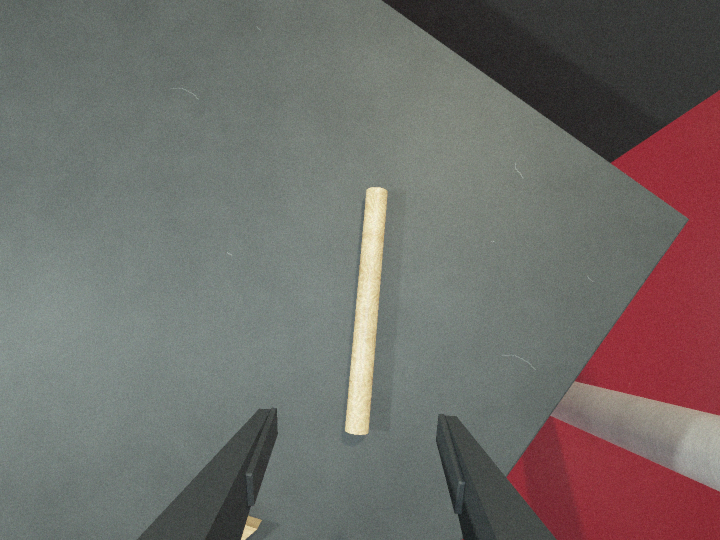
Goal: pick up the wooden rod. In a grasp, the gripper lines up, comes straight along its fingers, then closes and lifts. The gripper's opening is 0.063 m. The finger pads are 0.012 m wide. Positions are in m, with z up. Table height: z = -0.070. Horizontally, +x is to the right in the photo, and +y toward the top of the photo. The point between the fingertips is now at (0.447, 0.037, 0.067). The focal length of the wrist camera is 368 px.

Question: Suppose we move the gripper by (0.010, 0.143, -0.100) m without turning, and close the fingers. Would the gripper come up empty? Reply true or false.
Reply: true

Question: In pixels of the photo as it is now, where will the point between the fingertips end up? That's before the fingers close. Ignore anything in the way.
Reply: (371, 181)

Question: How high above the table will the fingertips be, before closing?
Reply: 0.037 m

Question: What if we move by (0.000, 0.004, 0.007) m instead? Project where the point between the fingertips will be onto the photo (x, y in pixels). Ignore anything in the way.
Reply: (357, 416)

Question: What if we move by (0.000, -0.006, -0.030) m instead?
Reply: (357, 420)
